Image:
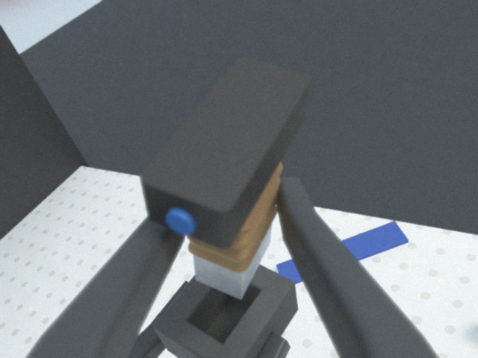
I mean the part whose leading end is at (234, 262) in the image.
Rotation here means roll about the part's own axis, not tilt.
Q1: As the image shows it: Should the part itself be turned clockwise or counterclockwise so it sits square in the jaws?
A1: Counterclockwise
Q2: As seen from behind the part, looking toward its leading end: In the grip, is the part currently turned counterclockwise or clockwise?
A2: Clockwise
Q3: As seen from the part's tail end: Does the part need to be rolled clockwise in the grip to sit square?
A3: No
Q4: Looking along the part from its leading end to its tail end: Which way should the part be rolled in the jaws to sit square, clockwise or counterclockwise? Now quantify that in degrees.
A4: Clockwise, 25°
